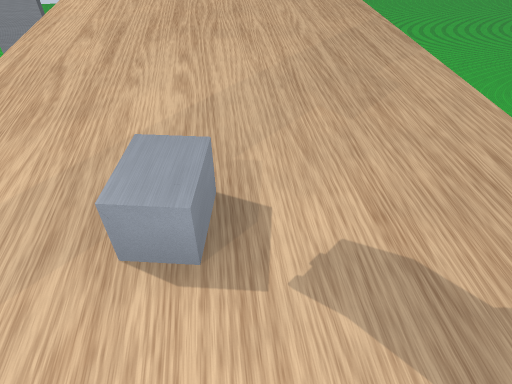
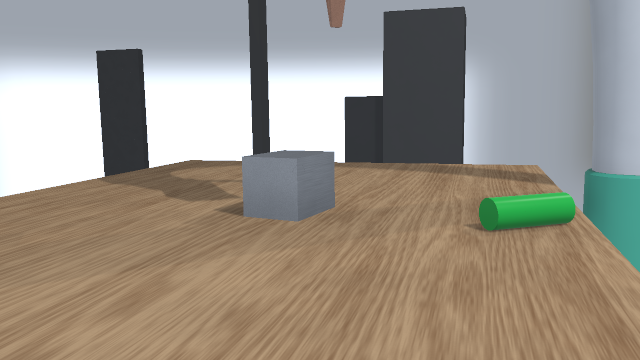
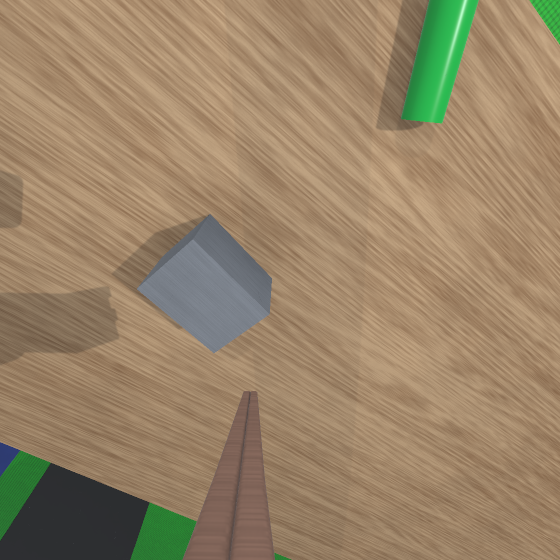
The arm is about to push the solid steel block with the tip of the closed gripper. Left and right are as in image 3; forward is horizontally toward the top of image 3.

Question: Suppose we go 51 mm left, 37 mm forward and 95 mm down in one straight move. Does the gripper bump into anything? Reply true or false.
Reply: false
